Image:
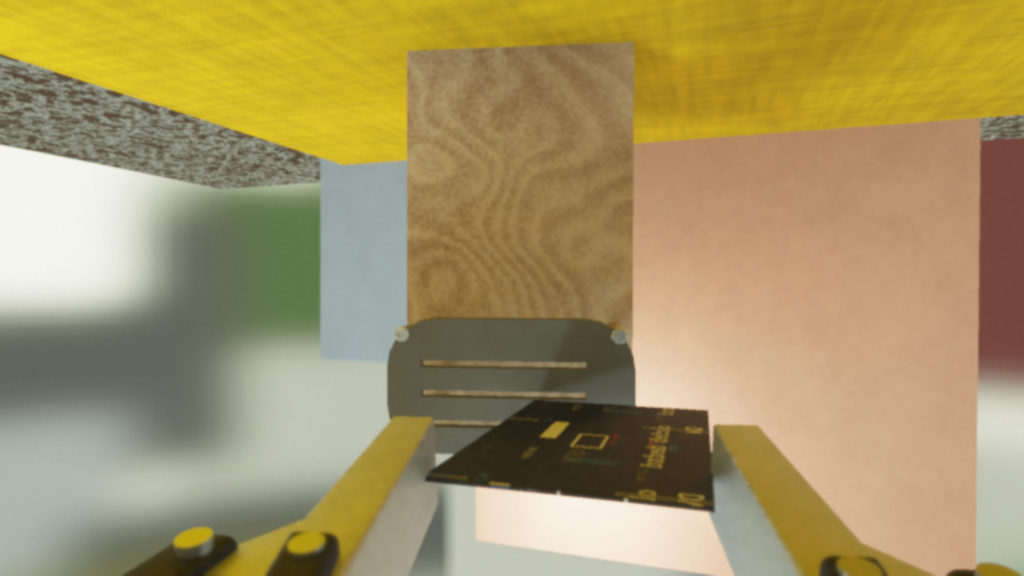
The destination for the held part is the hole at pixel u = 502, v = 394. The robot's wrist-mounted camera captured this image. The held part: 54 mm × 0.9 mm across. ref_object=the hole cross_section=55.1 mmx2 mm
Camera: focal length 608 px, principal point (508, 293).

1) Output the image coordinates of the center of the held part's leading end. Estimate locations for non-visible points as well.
(618, 405)

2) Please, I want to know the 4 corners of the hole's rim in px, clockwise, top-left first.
(422, 390), (584, 393), (584, 399), (422, 396)

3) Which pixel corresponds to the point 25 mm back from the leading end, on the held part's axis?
(606, 422)

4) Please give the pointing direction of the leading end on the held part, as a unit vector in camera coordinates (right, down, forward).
[0.30, -0.01, 0.95]

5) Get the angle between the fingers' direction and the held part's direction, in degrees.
15 degrees

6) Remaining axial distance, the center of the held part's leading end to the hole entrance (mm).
Unclear when looking along the axis: roughly 0 to 10 mm. A side view would settle it.

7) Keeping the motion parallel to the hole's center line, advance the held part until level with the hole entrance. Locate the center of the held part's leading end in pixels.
(616, 401)

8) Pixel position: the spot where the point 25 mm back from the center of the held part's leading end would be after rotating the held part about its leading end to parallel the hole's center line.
(625, 423)

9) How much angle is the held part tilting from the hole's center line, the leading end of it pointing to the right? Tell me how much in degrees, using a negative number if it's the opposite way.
+12

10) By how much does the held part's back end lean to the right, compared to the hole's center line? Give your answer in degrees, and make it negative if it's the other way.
-12

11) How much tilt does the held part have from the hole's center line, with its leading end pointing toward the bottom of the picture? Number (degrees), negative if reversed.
0

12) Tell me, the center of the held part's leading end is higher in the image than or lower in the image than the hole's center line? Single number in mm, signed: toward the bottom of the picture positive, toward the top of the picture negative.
+1.6

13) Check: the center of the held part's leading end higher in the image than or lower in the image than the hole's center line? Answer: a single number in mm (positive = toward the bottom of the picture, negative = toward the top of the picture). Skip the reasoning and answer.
+1.6

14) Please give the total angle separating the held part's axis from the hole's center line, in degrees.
12 degrees
